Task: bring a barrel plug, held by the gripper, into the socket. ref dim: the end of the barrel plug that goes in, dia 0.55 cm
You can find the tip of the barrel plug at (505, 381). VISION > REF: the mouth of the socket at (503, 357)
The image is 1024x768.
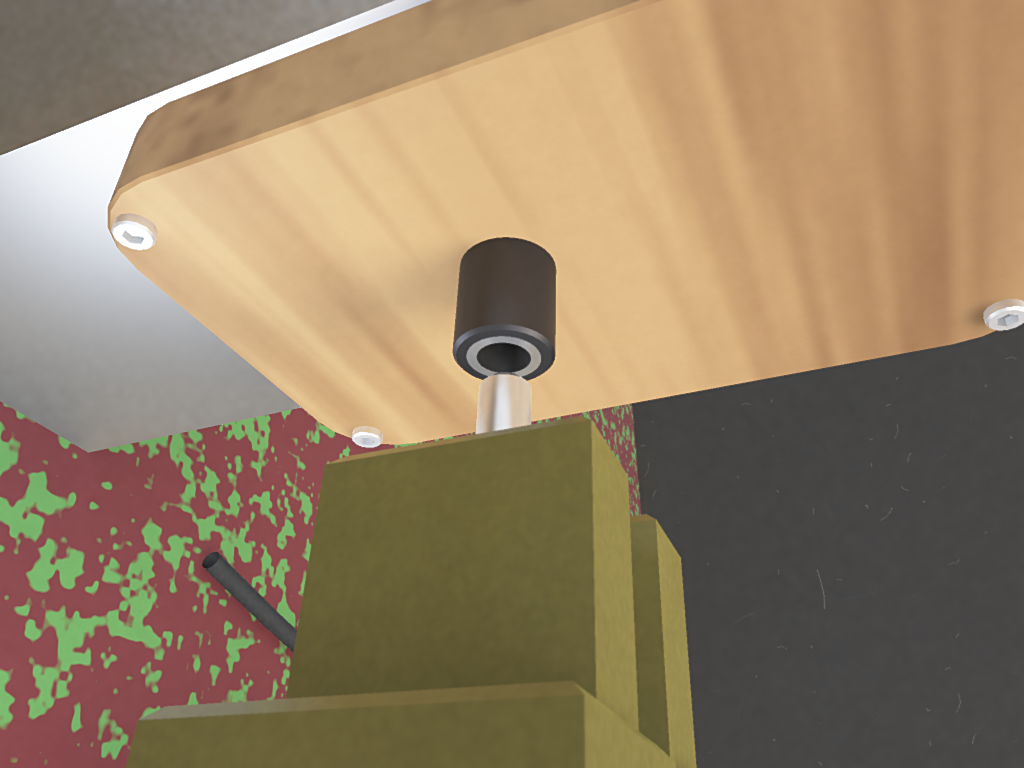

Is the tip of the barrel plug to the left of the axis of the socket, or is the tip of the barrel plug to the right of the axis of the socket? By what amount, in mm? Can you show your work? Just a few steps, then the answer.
Leading end at (505, 381), socket at (503, 357)
Gap along the axis ≈ 2.5 mm
Pushed straight in, it lands at (506, 361)
Its miss has a component of 3.2 px to the right
Scale that way ≈ 9.48 px/mm
Offset = 3.2 / 9.48 = 0.3 mm
=> Right, 0.3 mm
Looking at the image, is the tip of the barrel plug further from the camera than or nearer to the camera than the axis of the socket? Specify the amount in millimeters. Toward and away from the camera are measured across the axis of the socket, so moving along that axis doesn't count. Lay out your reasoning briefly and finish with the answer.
Leading end at (505, 381), socket at (503, 357)
Gap along the axis ≈ 2.5 mm
Pushed straight in, it lands at (506, 361)
Its miss has a component of 3.7 px further from the camera
Scale that way ≈ 5.3 px/mm
Offset = 3.7 / 5.3 = 0.7 mm
=> Further, 0.7 mm
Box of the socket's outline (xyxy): [476, 342, 531, 372]
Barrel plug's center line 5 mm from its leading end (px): (503, 423)
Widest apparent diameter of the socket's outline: 54 px
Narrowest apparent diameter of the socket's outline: 30 px
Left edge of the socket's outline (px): (476, 356)
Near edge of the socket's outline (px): (504, 342)
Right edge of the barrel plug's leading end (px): (524, 382)
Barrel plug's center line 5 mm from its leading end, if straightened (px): (504, 423)
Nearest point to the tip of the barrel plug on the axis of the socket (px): (502, 378)
